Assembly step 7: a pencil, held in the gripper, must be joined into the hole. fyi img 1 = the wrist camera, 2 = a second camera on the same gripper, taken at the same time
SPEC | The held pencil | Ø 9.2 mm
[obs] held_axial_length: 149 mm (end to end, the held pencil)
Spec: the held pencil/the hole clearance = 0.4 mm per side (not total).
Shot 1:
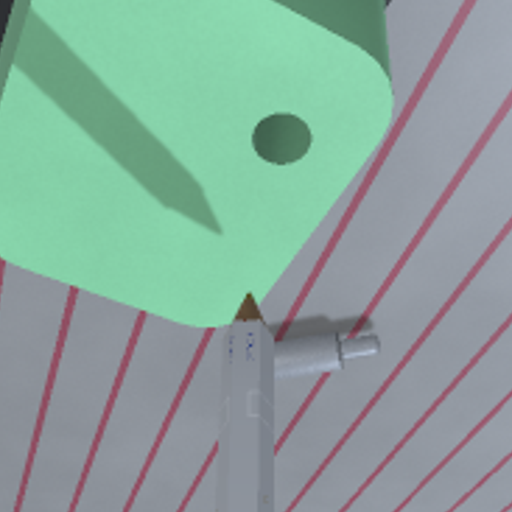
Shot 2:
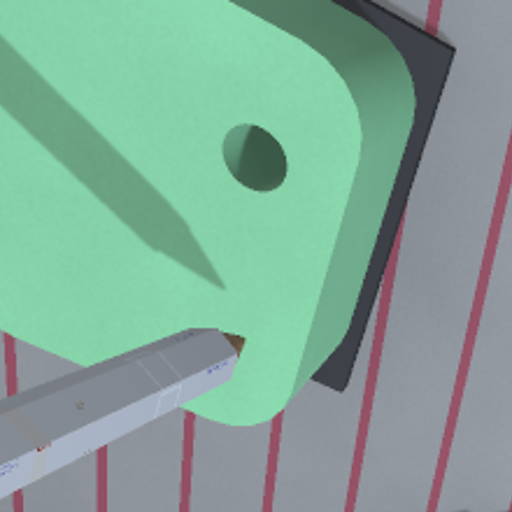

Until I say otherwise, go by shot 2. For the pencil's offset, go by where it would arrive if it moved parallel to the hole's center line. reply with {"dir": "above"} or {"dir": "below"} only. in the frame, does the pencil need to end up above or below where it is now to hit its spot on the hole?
{"dir": "above"}
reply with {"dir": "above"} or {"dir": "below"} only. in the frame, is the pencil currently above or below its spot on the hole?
{"dir": "below"}
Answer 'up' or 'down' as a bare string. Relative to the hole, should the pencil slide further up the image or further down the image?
up
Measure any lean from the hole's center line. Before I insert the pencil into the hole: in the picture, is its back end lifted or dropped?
Lifted
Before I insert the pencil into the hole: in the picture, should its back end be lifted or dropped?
Dropped
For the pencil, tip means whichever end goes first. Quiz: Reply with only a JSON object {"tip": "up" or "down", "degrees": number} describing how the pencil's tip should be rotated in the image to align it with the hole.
{"tip": "up", "degrees": 9}
